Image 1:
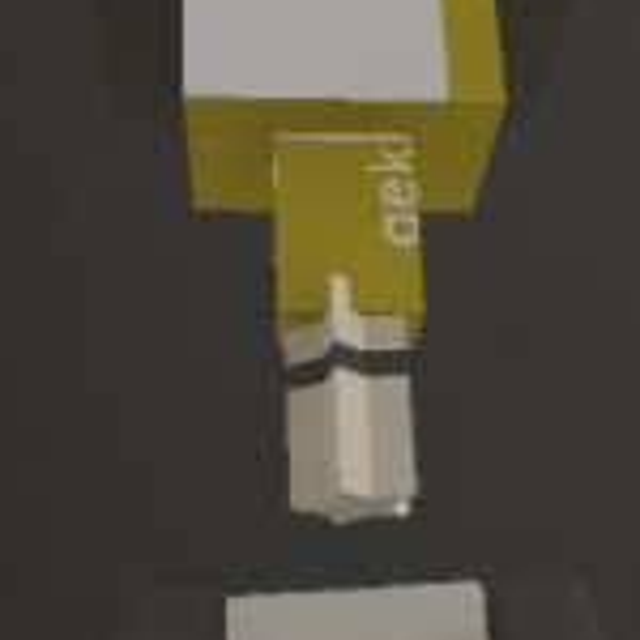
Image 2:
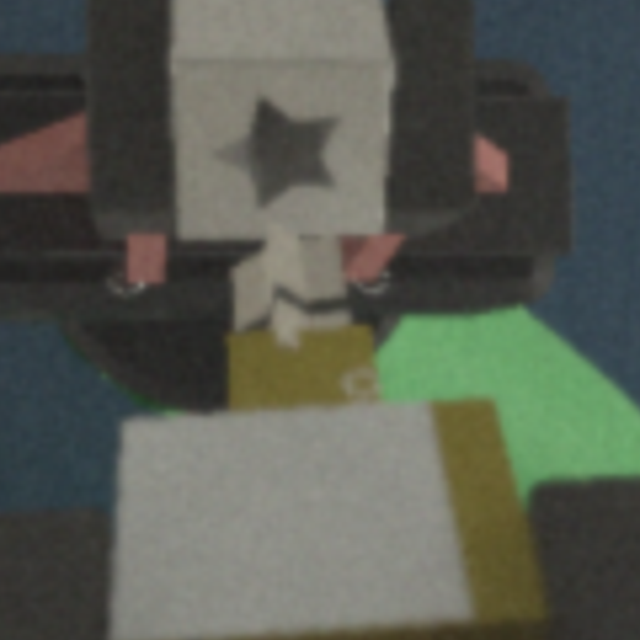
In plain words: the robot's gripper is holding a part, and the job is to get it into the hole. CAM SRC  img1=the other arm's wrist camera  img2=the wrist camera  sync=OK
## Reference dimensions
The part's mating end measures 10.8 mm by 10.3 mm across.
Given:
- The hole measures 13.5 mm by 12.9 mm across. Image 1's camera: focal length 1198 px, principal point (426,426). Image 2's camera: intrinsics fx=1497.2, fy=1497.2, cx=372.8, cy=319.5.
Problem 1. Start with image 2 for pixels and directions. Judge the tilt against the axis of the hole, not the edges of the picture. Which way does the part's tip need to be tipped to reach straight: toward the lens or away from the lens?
Toward the lens, by 2°.

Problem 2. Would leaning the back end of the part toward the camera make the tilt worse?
Yes

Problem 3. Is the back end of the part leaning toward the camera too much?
Yes

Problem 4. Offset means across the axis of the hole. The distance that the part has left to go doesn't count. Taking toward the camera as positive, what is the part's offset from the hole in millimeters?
-8.2 mm

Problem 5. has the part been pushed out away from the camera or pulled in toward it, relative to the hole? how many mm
pushed out away from the camera, 8.2 mm
